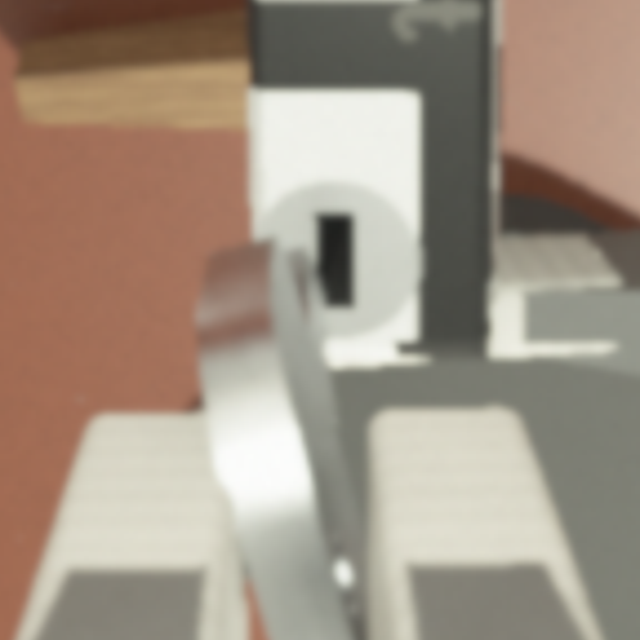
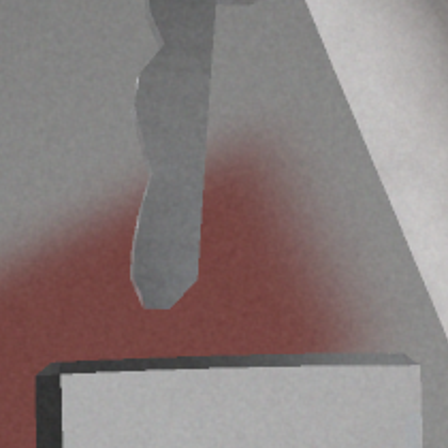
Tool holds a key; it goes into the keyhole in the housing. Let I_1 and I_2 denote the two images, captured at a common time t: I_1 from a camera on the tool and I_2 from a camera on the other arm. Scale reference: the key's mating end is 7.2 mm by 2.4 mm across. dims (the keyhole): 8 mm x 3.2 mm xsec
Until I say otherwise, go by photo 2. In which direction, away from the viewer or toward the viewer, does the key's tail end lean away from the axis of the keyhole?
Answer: Toward

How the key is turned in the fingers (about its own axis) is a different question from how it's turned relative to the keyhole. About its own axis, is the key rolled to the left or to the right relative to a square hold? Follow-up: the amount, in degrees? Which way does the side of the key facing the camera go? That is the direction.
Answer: 14 degrees right

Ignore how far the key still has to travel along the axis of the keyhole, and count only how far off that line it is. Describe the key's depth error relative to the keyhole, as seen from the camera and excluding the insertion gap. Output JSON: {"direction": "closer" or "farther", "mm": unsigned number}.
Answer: {"direction": "farther", "mm": 2}

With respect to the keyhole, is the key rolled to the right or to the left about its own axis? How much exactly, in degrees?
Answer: 14 degrees right

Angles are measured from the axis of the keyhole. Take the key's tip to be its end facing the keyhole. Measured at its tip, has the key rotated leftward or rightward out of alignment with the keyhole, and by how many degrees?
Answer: Leftward, 4°

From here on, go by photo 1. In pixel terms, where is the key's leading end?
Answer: x=302, y=285

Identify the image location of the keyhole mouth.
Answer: x=335, y=261

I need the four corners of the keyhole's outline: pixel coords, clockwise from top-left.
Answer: x=314, y=211, x=355, y=212, x=356, y=309, x=316, y=308

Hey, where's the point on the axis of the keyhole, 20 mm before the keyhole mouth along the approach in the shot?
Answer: x=303, y=357

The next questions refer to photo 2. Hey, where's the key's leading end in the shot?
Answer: x=156, y=308

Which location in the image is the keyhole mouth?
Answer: x=154, y=371

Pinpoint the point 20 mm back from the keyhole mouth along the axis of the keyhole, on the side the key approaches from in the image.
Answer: x=150, y=166

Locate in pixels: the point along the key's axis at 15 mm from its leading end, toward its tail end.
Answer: x=165, y=155

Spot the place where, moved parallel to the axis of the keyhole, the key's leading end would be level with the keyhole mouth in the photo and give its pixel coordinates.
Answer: x=157, y=372

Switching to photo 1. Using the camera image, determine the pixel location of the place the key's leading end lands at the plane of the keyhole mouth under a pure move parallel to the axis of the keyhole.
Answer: x=312, y=258

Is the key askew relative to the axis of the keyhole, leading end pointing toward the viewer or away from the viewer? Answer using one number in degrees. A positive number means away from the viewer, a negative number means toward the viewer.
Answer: 7
